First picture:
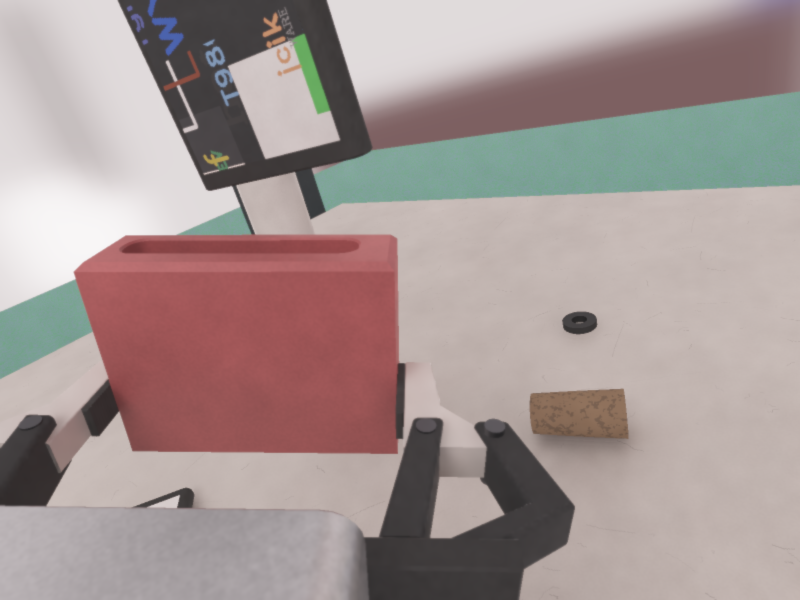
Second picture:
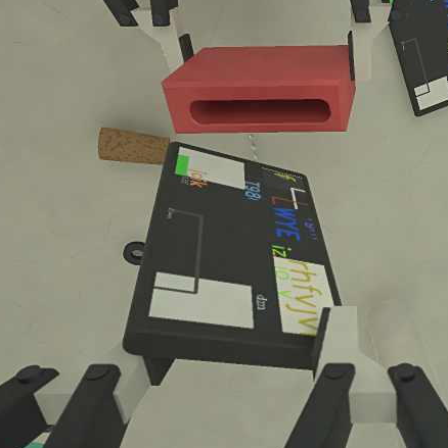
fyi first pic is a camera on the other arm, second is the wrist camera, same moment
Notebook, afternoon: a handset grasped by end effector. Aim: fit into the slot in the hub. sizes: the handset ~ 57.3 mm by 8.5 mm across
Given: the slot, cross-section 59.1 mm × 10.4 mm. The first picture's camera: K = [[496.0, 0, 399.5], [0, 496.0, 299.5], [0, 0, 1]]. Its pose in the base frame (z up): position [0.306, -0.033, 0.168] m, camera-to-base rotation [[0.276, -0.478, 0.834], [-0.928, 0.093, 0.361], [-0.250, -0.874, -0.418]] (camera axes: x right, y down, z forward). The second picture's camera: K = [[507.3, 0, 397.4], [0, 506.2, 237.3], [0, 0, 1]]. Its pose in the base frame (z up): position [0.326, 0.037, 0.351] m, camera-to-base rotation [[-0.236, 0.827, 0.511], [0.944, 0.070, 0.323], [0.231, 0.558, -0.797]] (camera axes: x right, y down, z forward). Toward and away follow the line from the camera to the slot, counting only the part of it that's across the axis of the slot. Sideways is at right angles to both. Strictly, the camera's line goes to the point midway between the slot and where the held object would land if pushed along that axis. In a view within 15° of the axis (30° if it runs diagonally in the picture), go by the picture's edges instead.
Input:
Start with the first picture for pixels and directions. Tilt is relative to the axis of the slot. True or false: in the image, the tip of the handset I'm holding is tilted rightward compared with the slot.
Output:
True
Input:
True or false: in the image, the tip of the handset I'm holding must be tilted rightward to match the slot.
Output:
False
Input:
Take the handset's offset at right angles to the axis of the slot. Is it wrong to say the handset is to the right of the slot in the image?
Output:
No
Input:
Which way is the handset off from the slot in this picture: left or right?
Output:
right
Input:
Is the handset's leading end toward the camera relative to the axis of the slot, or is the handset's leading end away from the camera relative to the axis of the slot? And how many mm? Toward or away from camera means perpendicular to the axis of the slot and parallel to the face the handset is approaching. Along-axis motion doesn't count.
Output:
Away, 15 mm
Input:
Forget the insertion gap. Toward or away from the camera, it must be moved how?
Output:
Toward the camera
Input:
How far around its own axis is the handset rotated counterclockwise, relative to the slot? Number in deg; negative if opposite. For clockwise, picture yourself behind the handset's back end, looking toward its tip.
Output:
-24.9
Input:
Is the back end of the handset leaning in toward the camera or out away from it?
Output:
away
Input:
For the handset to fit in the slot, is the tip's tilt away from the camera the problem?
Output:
No
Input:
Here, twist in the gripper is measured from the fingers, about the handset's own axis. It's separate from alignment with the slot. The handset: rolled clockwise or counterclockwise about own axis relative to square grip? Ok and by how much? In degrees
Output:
Clockwise, 25.0°
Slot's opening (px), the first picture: [241, 245]
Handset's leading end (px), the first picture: [282, 172]
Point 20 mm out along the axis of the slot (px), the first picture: [227, 164]
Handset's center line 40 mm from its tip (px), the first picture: [218, 8]
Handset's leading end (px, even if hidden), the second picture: [240, 166]
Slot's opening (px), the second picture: [259, 112]
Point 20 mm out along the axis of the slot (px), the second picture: [247, 131]
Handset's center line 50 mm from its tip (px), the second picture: [243, 231]
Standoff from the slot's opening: 14 mm
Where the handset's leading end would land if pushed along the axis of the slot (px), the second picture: [249, 152]
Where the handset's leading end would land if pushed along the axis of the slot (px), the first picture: [288, 222]
